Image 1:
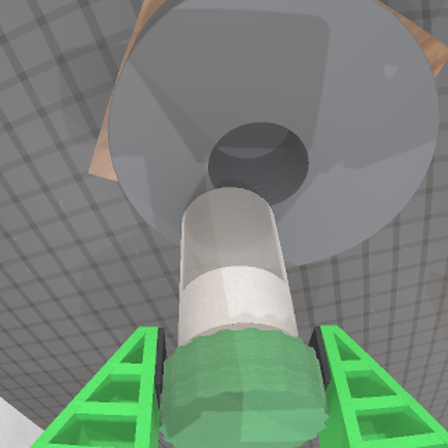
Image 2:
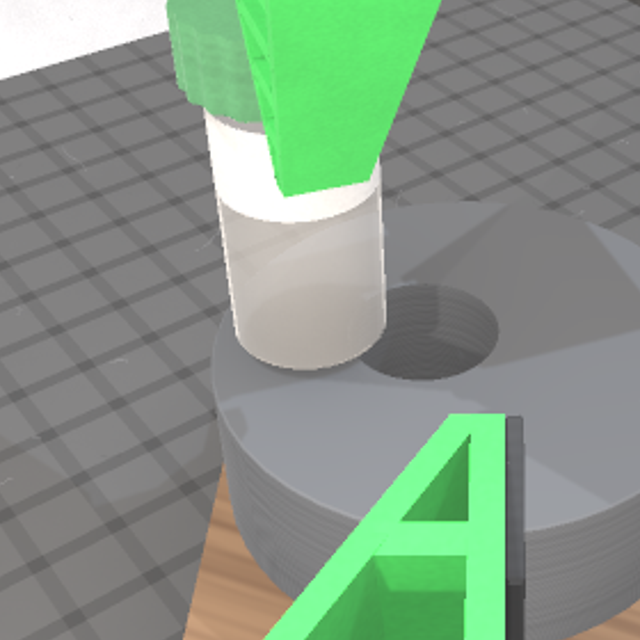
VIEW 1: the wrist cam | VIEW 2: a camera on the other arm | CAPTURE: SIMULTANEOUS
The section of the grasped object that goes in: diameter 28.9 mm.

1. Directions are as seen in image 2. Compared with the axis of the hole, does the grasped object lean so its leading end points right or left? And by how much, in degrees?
Right, 0.1°
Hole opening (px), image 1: [259, 167]
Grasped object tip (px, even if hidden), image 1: [228, 223]
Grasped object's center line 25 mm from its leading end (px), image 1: [233, 281]
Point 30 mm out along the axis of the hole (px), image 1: [273, 234]
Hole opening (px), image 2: [423, 329]
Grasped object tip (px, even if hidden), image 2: [311, 323]
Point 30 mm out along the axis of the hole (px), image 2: [421, 200]
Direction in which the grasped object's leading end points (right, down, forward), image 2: [-0.02, 0.79, 0.61]
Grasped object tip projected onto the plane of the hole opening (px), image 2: [312, 328]
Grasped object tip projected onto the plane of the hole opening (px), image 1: [227, 220]
